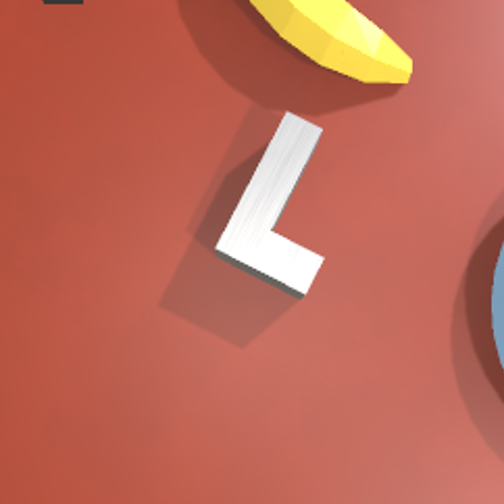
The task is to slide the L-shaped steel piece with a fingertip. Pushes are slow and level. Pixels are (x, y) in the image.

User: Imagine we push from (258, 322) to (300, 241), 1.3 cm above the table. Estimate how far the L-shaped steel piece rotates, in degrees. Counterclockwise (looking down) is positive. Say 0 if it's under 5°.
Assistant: 27
